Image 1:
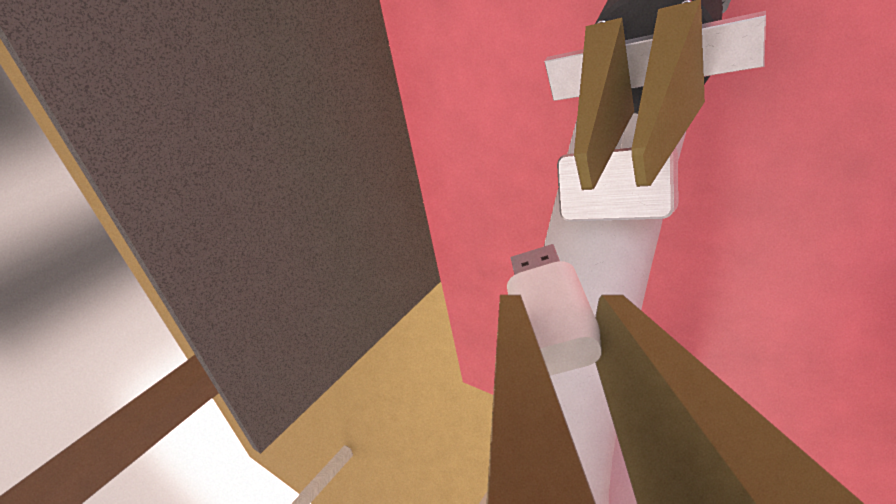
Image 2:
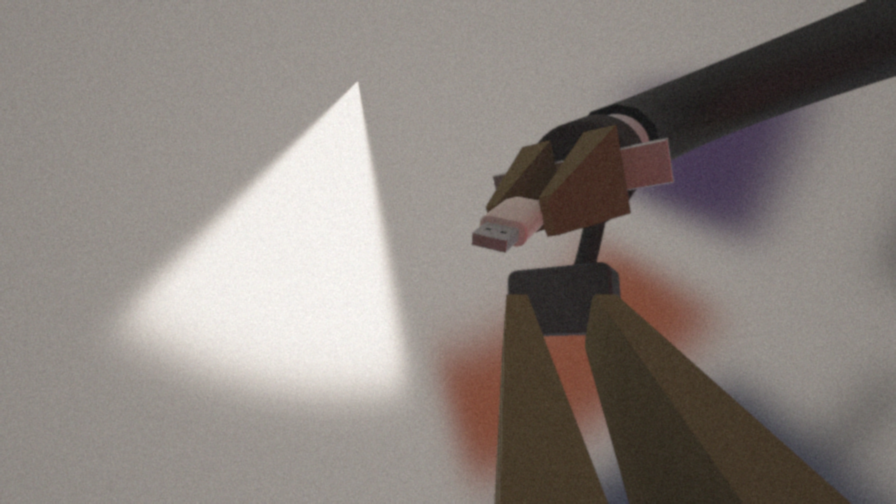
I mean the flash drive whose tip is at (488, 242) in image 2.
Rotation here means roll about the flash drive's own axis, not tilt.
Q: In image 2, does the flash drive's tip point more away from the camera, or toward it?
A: toward
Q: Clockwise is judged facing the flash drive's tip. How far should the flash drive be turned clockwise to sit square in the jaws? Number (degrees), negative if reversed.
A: -20
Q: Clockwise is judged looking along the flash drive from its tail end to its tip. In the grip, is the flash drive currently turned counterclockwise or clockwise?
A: counterclockwise
